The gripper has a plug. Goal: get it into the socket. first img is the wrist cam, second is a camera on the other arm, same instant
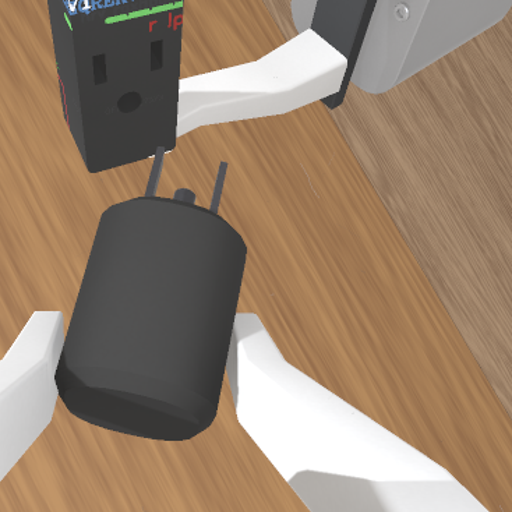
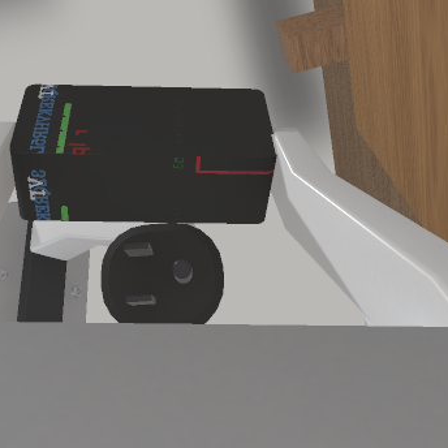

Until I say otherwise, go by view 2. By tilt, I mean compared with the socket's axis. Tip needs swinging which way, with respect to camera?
Away from the camera.
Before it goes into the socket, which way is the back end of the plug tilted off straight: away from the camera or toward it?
The back end is tilted 34° away from the camera.
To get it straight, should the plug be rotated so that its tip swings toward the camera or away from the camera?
Away from the camera
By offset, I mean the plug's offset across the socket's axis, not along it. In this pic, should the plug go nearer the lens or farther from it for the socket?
Farther
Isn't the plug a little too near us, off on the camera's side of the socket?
Yes
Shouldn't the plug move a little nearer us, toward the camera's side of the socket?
No
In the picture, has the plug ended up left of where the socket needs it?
No
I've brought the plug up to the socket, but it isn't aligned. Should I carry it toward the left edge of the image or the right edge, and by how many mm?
The left edge, 4 mm
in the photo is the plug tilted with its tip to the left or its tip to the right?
left
